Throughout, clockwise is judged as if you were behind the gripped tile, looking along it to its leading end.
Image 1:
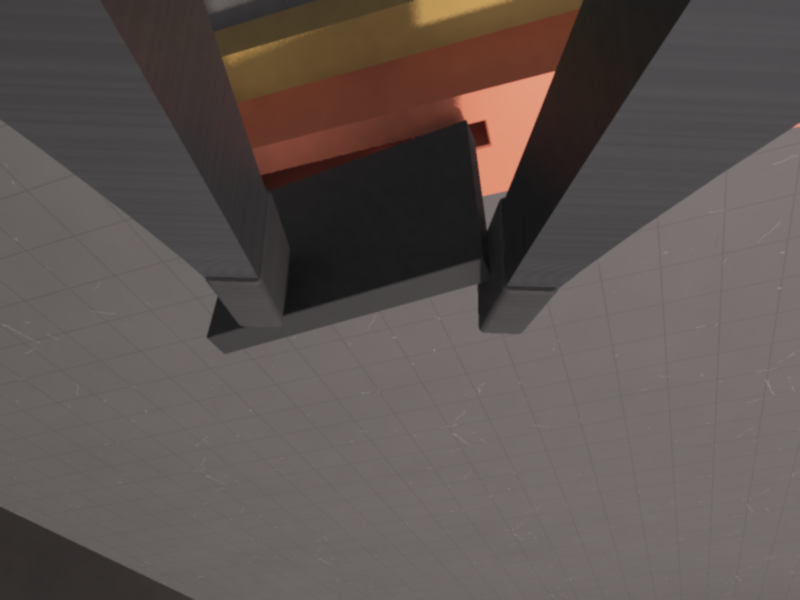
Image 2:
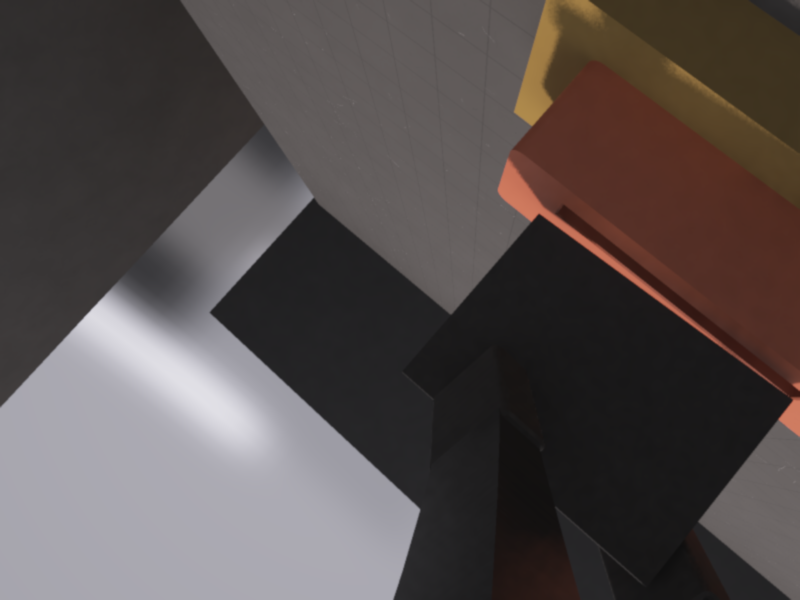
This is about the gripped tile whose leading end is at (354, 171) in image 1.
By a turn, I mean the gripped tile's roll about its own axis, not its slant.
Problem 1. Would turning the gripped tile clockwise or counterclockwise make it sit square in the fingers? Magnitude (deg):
clockwise, 25.7°
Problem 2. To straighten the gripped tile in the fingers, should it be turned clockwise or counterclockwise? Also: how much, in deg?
clockwise, 25.7°
